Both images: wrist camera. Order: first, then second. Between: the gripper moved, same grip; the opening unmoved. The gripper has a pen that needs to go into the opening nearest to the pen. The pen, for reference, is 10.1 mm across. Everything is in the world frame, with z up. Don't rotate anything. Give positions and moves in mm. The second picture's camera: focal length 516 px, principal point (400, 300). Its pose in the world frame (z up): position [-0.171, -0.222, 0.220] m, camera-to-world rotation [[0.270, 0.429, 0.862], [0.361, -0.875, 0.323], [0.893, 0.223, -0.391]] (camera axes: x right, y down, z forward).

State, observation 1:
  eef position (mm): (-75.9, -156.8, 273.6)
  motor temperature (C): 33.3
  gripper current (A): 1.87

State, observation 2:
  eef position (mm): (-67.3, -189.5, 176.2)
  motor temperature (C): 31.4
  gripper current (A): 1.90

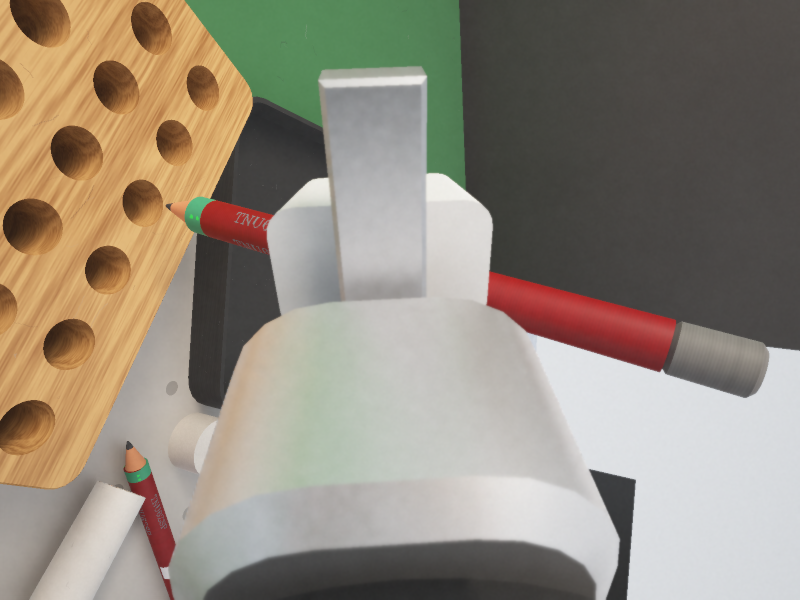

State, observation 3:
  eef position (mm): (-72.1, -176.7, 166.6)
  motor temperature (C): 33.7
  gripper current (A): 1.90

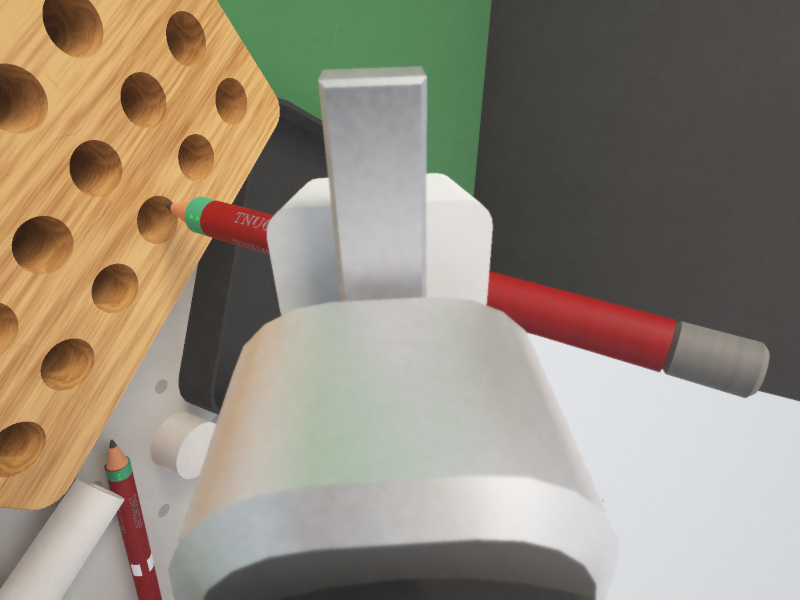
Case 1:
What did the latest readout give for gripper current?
1.90 A

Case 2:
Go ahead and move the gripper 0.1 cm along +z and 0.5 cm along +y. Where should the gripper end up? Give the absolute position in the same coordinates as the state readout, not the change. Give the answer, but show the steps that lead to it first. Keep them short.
Now at (-72.1, -176.7, 166.6)
Move by (0.0, 5.0, 1.0)
x: -72.1 + 0.0 = -72.1
y: -176.7 + 5.0 = -171.7
z: 166.6 + 1.0 = 167.6
Answer: (-72.1, -171.7, 167.6)

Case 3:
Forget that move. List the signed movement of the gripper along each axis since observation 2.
(-4.8, 12.8, -9.6)
